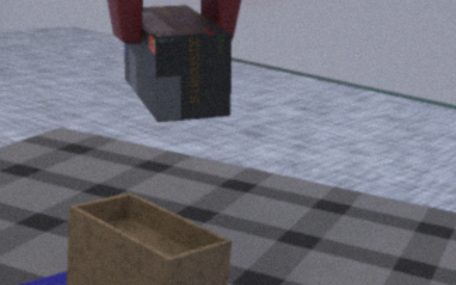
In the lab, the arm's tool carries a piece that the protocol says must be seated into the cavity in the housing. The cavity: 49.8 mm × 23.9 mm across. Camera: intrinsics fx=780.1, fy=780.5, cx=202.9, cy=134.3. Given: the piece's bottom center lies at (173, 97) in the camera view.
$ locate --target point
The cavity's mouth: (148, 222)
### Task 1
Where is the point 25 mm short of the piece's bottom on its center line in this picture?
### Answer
(173, 20)
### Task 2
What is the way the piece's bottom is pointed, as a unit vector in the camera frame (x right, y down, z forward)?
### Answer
[0.00, 0.94, 0.33]
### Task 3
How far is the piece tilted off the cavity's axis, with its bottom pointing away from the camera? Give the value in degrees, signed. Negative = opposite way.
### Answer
4
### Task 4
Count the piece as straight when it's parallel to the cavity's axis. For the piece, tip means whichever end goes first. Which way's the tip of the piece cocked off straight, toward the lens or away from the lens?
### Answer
Away
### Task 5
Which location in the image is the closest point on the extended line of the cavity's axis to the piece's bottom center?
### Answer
(156, 95)
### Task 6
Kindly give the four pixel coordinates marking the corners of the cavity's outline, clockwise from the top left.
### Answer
(76, 206), (129, 194), (225, 240), (170, 257)
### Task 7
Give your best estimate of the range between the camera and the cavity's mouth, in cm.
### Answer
26.5 cm
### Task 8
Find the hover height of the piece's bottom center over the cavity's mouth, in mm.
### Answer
44 mm
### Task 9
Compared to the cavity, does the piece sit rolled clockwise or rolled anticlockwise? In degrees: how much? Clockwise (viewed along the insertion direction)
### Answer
clockwise, 27°
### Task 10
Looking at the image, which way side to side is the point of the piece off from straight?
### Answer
Right
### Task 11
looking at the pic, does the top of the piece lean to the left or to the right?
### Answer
left
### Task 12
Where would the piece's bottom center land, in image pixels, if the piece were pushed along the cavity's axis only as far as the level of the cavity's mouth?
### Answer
(164, 225)
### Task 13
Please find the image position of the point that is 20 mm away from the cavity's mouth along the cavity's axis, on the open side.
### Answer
(151, 166)
